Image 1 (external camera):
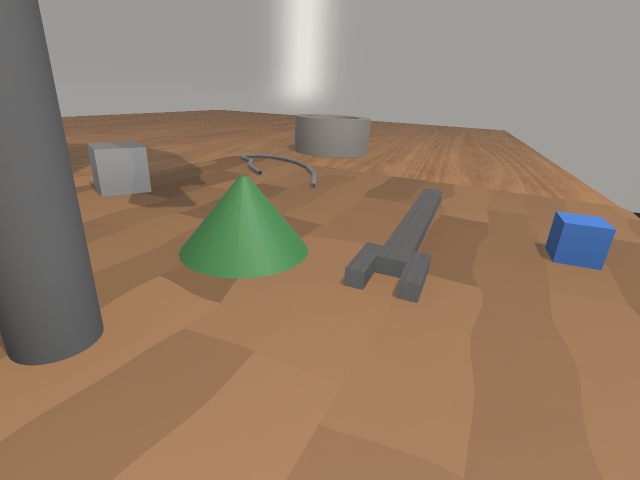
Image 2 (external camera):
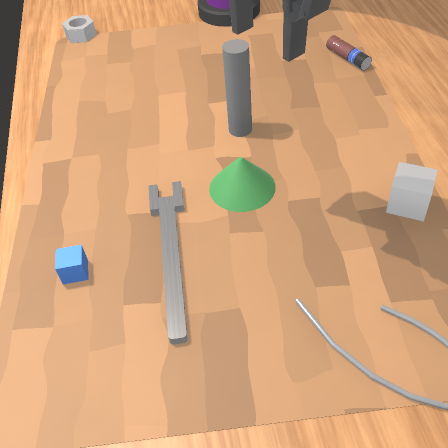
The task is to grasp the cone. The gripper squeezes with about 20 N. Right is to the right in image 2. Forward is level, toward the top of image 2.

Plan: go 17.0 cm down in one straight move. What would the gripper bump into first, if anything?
The cone
